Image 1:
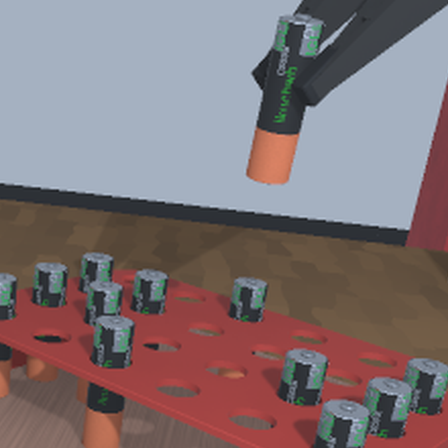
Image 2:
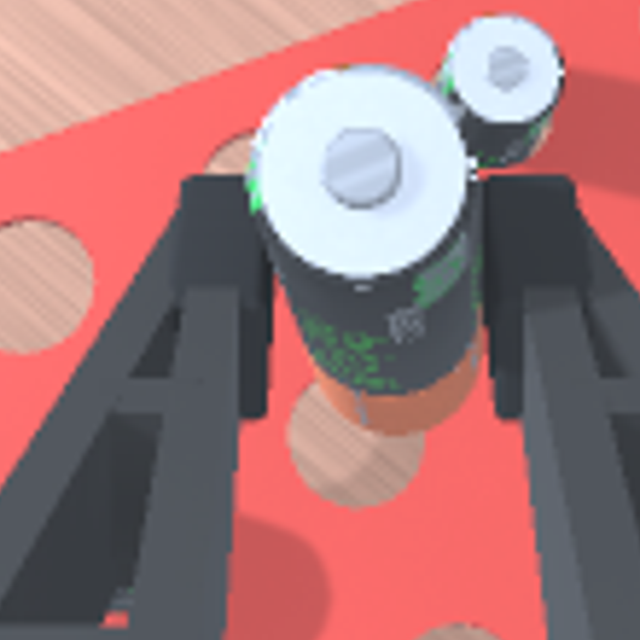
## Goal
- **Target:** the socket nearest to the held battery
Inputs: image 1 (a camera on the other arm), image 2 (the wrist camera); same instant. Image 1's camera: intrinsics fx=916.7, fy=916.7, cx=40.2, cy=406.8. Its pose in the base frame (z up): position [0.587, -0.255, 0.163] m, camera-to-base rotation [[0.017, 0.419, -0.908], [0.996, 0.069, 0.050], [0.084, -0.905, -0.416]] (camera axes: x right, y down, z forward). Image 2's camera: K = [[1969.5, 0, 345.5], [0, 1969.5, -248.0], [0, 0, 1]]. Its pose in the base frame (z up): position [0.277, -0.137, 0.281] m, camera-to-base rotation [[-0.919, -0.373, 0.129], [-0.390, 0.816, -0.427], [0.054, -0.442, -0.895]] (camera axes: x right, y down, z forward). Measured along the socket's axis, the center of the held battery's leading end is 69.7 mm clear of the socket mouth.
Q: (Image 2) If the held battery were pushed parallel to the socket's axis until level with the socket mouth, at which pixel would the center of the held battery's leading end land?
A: [350, 451]
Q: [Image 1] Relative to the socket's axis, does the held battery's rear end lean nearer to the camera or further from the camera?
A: Nearer
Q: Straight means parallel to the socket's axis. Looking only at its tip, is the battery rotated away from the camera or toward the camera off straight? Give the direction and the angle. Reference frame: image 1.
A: Away from the camera, 7°
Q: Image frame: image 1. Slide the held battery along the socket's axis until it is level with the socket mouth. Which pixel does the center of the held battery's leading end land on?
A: [231, 369]
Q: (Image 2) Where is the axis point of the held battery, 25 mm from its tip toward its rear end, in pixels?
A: [382, 272]
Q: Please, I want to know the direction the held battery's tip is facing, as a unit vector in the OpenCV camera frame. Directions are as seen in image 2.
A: [0.07, 0.48, 0.87]
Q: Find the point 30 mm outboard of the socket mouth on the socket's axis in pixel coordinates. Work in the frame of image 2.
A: [374, 395]
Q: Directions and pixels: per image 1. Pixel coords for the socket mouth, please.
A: [226, 368]
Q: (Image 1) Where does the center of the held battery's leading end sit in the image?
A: [266, 178]
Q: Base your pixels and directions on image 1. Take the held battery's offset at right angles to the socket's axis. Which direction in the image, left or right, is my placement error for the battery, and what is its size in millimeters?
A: Right, 2.0 mm
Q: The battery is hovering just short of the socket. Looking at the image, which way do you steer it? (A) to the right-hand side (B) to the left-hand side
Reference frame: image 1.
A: B
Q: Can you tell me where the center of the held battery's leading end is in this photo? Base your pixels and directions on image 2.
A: [397, 347]
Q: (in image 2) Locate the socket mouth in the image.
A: [357, 434]
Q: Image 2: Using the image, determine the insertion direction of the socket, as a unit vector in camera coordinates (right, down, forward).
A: [-0.05, 0.44, 0.90]
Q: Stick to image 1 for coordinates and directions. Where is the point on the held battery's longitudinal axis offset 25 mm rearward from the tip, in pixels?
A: [283, 102]
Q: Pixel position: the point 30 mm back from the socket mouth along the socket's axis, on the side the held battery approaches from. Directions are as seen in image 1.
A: [240, 290]
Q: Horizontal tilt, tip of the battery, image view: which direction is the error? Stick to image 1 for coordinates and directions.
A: Left
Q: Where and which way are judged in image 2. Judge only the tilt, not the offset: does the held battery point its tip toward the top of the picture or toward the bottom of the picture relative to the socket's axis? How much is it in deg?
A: 3 degrees down
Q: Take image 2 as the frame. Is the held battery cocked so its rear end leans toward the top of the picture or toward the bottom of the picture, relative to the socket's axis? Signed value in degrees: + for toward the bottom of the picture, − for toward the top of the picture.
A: -3
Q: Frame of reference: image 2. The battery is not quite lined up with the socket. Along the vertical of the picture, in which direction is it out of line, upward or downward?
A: Downward
